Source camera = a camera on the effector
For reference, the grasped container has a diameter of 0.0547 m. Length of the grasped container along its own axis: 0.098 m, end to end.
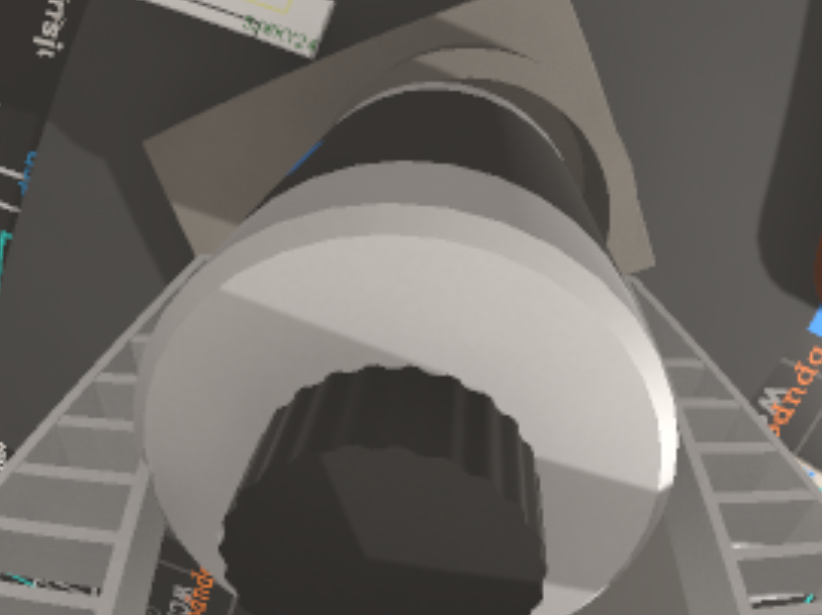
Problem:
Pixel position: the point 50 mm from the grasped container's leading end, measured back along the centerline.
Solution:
(421, 324)
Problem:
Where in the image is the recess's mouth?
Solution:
(471, 218)
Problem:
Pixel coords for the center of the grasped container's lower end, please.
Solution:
(437, 216)
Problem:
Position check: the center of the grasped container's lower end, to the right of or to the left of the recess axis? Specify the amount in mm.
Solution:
left, 6.9 mm
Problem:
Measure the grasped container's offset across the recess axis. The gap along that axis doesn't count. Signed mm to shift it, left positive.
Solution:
-6.9 mm
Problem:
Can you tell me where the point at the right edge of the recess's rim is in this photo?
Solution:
(609, 227)
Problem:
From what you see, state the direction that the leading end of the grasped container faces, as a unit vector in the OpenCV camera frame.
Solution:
[0.15, -0.43, 0.89]
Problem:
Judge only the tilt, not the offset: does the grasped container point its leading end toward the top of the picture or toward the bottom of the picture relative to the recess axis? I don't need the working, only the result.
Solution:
up
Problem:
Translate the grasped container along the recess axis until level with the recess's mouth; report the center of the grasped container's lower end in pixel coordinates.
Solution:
(437, 213)
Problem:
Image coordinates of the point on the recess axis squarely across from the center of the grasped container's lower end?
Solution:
(471, 221)
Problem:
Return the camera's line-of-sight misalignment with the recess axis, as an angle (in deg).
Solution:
15°
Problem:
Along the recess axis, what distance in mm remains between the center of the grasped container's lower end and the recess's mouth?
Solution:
Can't tell exactly when looking along the axis: roughly 0 to 5 mm. A side view would help.
